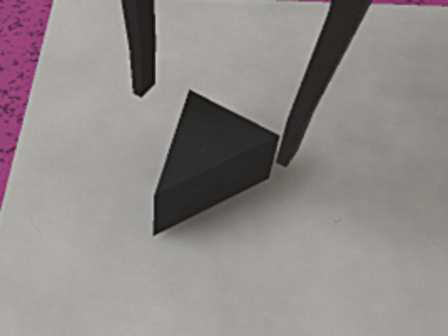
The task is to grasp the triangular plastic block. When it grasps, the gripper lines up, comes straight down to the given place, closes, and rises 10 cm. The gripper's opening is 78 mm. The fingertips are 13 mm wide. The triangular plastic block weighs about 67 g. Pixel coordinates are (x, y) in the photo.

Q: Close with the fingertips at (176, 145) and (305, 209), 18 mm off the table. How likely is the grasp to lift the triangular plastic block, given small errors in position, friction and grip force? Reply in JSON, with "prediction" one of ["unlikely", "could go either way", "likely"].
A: {"prediction": "could go either way"}
